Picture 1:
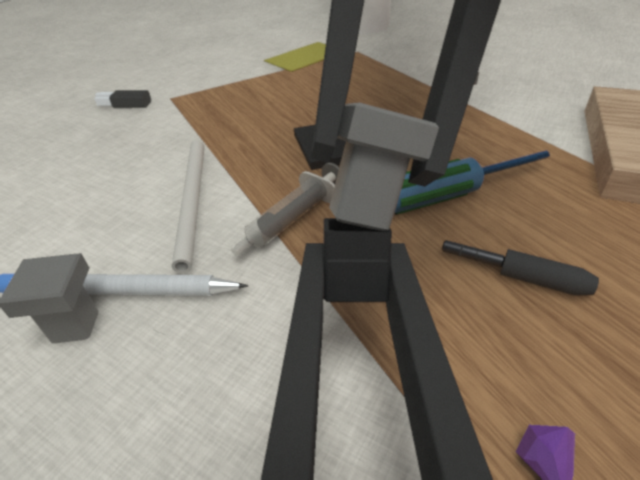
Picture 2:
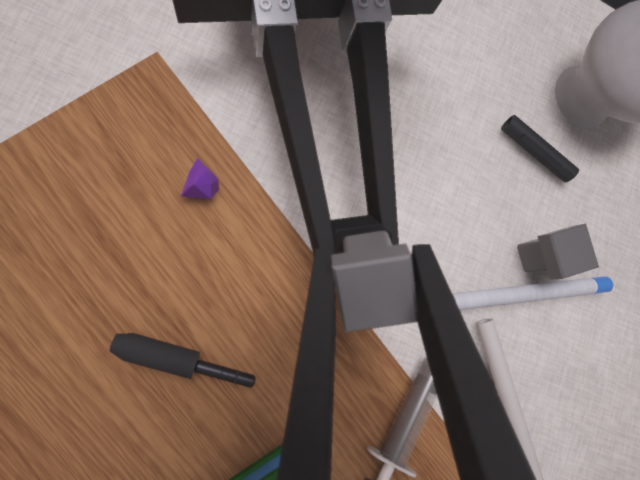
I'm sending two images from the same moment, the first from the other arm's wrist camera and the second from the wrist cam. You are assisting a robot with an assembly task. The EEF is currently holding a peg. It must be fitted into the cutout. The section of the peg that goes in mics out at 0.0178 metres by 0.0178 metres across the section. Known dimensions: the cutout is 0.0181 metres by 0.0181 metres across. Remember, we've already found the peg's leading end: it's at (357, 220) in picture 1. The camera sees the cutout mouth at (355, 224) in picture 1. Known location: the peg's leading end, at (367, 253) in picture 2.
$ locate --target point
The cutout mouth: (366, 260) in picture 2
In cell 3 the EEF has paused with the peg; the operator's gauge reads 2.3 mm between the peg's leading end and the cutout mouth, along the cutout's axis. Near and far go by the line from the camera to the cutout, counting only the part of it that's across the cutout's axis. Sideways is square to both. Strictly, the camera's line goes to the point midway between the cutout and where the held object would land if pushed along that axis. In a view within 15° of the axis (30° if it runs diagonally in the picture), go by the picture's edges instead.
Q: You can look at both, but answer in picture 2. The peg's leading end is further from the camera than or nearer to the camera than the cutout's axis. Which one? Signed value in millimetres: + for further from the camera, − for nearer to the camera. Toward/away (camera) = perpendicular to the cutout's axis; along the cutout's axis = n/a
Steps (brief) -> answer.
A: Picture 2: leading end at (367, 253), cutout at (366, 260)
Picture 1: leading end at (357, 220), cutout at (355, 224)
Let g be the gap along the axis, d the offset away from picture 2's camera, and s the offset to the right in picture 2
s ≈ 2.1 mm
In picture 2 it looks -1.9 mm out along the axis: 0.51 g + 0.86 d - 0.01 s = -1.9
In picture 1 it looks 1.4 mm out along the axis: 0.98 g + 0.17 d - 0.14 s = 1.4
Solving: g = 2.3 mm, d = -3.6 mm
Answer: -3.6
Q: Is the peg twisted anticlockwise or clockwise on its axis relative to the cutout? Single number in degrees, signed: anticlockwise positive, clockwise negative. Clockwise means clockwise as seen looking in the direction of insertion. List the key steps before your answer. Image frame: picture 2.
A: Across its leading end, its midline runs from (347, 256) to (387, 250)
Matched to the cutout, that would run from (347, 254) to (387, 252)
So it's rolled about 7° anticlockwise
Answer: 7
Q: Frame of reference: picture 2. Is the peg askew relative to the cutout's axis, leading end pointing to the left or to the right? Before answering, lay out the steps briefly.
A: Leading end at (367, 253)
30 mm back along its center line: (375, 289)
If it were straight, that would be at (396, 287)
The difference has a component of 17.6 px to the left
At about 3.02 px/mm, that's 17.6 / 3.02 = 5.8 mm
Its back end leans asin(5.8 / 30) = 11° that way, so its leading end points to the right
Answer: right
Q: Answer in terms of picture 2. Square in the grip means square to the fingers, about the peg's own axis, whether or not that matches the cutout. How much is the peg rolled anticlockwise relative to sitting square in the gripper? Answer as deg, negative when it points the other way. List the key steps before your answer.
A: Across its leading end, its midline runs from (347, 256) to (387, 250)
Square in the fingers, that would run from (347, 254) to (387, 252)
So it's rolled about 7° anticlockwise
Answer: 7
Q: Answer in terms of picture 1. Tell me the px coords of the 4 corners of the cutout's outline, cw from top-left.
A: (328, 218), (378, 218), (386, 230), (329, 230)
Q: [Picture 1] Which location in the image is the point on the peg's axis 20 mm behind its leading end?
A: (374, 160)
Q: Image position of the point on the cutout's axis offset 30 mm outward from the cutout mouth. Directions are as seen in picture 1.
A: (357, 132)
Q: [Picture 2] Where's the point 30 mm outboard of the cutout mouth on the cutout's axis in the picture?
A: (394, 295)
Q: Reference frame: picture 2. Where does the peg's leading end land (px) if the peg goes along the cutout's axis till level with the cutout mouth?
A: (365, 251)
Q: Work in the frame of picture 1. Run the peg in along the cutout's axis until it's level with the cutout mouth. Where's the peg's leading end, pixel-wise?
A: (357, 227)
